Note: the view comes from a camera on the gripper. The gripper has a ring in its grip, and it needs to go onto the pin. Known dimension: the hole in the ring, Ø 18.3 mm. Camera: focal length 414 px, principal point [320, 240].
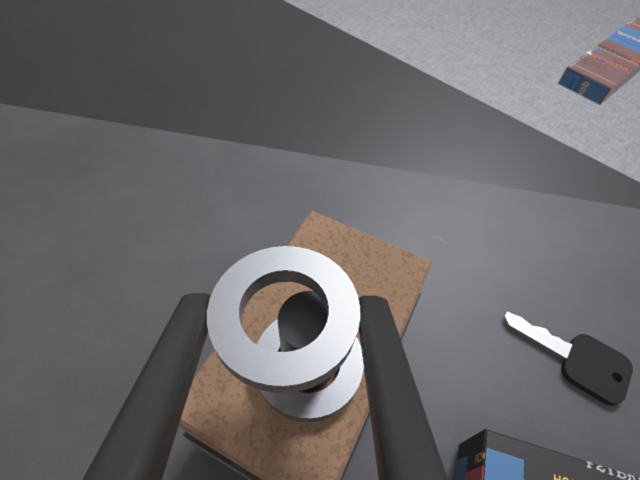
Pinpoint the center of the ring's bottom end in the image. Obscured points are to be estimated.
[285, 319]
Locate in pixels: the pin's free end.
[309, 319]
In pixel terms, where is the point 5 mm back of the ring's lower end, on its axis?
[284, 308]
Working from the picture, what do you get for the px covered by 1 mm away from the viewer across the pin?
4.1
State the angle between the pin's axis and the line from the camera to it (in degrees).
25 degrees
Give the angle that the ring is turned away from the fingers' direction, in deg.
66 degrees
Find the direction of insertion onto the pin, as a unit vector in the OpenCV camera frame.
[-0.03, 0.58, 0.81]
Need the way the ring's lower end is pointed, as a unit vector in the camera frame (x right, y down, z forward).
[-0.04, 0.58, 0.81]
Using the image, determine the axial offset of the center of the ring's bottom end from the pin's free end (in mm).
5 mm
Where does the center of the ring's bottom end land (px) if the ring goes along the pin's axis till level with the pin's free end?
[285, 329]
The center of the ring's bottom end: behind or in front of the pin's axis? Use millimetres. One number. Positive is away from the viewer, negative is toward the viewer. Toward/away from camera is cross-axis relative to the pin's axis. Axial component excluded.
-2
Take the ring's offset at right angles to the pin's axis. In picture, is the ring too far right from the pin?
No
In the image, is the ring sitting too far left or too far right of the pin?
Left
